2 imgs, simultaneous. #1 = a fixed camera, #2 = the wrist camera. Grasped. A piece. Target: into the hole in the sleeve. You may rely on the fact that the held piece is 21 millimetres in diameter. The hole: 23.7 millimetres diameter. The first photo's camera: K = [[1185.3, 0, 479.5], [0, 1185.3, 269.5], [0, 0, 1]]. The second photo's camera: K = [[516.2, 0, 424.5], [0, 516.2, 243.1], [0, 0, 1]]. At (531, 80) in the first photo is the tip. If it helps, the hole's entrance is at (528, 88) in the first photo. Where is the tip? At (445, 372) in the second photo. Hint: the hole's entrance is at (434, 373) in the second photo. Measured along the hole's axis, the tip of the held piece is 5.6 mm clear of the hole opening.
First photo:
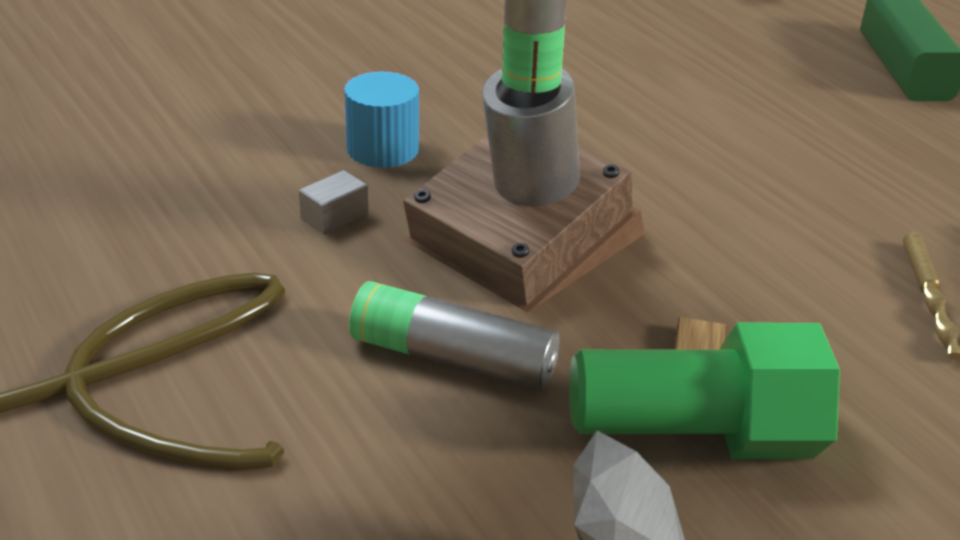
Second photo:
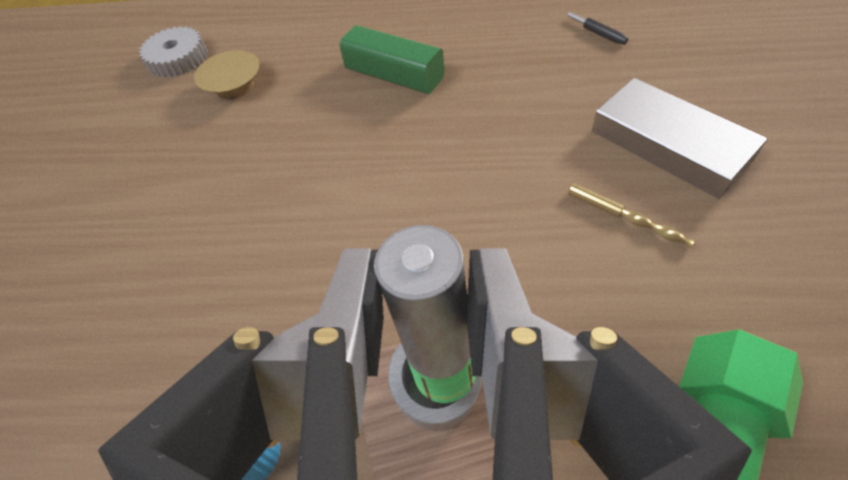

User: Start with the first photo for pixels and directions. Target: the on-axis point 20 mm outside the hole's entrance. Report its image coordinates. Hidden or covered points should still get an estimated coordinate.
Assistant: (523, 41)
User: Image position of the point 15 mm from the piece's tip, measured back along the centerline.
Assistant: (533, 40)
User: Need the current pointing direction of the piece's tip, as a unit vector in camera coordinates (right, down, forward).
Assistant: [-0.03, 0.83, 0.56]
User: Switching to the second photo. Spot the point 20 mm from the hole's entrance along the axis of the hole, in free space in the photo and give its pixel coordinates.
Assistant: (434, 363)
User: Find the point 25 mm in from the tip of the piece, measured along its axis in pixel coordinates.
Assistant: (437, 341)
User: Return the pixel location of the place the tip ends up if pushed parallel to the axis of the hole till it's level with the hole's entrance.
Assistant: (445, 375)
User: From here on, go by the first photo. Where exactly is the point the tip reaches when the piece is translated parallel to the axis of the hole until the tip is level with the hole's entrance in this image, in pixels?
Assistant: (532, 93)
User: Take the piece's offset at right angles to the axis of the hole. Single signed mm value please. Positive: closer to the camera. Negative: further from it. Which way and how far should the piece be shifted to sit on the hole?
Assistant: -3.3
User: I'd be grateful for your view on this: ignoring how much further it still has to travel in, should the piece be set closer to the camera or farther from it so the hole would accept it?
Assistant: farther
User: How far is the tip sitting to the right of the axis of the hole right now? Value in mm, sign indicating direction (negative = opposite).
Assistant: 1.4
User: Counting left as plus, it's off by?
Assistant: -1.4 mm
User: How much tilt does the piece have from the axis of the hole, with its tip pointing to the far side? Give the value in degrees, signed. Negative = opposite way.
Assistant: -11
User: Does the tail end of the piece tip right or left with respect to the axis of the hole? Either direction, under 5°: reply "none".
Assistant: right
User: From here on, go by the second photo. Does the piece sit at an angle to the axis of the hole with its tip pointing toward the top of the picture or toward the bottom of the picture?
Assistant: down
